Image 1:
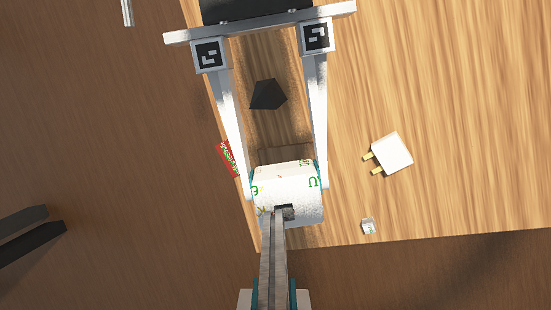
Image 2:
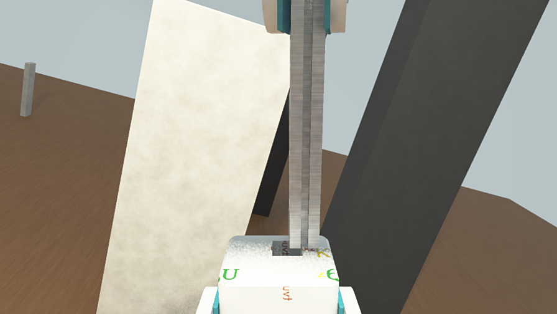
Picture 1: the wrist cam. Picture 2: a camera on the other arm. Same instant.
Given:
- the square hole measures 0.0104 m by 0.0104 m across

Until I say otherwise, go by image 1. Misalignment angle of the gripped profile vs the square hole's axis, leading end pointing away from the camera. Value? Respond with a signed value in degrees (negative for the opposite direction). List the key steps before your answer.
Leading end at (274, 218)
50 mm back along its center line: (274, 272)
If it were straight, that would be at (273, 272)
The difference has a component of 0.0 px towards the camera
At about 2.12 px/mm, that's 0.0 / 2.12 = 0.0 mm
Its back end leans asin(0.0 / 50) = 0° that way
Answer: 0
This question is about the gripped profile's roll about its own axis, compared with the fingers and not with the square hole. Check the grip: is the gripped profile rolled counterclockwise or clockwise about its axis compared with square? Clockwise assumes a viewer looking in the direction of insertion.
Counterclockwise
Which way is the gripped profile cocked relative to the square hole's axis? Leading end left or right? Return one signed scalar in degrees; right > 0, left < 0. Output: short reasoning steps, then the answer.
Leading end at (274, 218)
50 mm back along its center line: (274, 272)
If it were straight, that would be at (273, 272)
The difference has a component of 0.3 px right
At about 2.43 px/mm, that's 0.3 / 2.43 = 0.1 mm
Its back end leans asin(0.1 / 50) = 0° that way
Answer: 0
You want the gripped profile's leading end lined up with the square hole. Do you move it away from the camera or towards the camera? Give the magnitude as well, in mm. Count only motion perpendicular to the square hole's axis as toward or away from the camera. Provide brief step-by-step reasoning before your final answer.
Image 1: leading end at (274, 218), square hole at (284, 213)
Image 2: leading end at (303, 241), square hole at (287, 248)
Let g be the gap along the axis, d the offset away from image 1's camera, and s the offset to the right in image 1
s ≈ -5.5 mm
In image 1 it looks 2.7 mm out along the axis: 0.42 g + 0.91 d + 0.03 s = 2.7
In image 2 it looks 2.5 mm out along the axis: 0.87 g + 0.5 d + 0.06 s = 2.5
Solving: g = 2.0 mm, d = 2.2 mm
Answer: 2.2 mm towards
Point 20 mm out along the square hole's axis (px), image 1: (285, 230)
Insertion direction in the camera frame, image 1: [0.00, -0.27, 0.96]
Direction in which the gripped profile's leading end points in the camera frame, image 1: [0.00, -0.27, 0.96]
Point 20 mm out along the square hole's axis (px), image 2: (287, 194)
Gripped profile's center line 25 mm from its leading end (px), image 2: (304, 173)
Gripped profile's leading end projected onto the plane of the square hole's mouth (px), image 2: (303, 245)
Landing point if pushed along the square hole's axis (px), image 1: (274, 216)
